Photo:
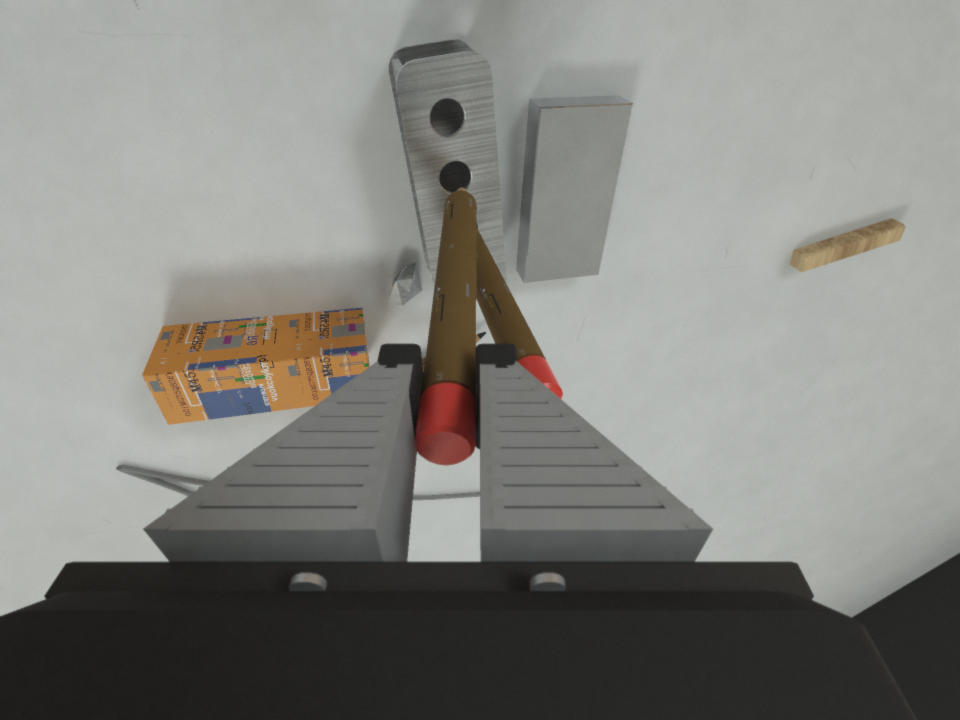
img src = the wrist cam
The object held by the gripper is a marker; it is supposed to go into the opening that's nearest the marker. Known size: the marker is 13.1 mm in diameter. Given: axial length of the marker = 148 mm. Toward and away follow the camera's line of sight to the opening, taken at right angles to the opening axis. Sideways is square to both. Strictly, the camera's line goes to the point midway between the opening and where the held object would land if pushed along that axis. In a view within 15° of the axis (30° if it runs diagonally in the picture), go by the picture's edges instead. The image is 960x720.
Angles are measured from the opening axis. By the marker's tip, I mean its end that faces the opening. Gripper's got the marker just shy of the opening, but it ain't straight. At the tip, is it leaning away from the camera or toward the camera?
Away
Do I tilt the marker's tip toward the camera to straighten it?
Yes.
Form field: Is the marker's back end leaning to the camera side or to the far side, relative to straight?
The back end leans 6° to the camera side.
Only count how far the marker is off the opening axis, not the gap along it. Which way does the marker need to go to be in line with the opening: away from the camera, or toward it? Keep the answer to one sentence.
It needs to go toward the camera.
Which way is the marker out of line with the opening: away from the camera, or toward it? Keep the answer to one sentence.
It is out of line away from the camera.
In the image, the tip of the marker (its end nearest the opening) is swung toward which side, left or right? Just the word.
right
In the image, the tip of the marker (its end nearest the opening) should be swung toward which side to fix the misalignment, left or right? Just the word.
left
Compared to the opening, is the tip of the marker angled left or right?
Right.
